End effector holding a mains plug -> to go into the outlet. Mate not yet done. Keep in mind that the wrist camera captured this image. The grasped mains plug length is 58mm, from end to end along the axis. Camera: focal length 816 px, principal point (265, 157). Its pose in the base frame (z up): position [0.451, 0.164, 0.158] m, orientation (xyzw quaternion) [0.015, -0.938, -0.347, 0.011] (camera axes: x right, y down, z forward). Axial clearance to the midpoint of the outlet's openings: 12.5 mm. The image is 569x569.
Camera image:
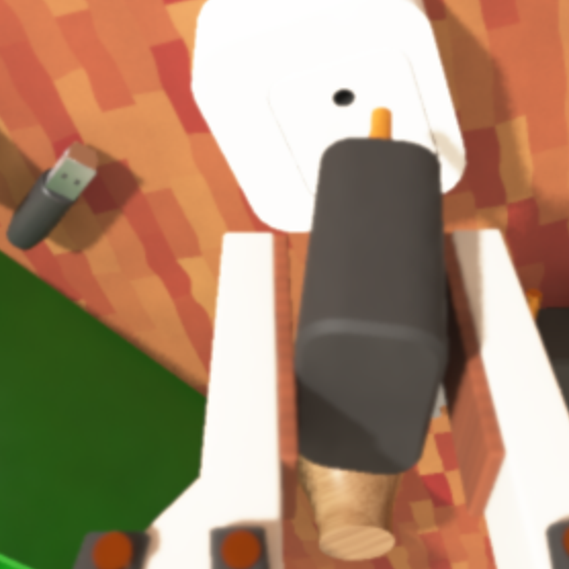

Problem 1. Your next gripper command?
Swing the mains plug's tail end 9 degrees right, pivoting on its leading end. Twist it 20 degrees counterclockwise, as seen from its tail end. Shift the mains plug 4 mm left and 5 mm away from the camera. Then push it straight in.
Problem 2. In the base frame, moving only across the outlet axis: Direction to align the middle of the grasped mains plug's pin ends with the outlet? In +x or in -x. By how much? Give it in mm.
+x, 2 mm
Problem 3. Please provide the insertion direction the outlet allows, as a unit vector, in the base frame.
[0.00, 0.00, -1.00]
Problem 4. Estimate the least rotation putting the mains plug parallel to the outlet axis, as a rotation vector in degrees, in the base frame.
[3, -8, 0]
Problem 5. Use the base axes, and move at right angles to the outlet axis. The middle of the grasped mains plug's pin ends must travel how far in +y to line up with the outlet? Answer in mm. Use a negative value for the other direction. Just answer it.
5
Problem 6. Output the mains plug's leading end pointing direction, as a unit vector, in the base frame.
[-0.15, -0.05, -0.99]
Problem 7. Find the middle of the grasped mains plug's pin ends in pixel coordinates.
(377, 149)
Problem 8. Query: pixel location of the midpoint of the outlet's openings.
(356, 131)
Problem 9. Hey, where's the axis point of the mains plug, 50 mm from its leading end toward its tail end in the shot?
(364, 366)
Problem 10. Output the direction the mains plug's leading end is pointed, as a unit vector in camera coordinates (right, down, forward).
[0.14, -0.68, 0.72]
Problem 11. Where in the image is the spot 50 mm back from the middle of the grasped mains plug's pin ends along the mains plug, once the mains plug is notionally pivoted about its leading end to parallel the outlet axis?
(414, 360)
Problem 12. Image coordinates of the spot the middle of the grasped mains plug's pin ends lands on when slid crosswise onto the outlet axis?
(362, 169)
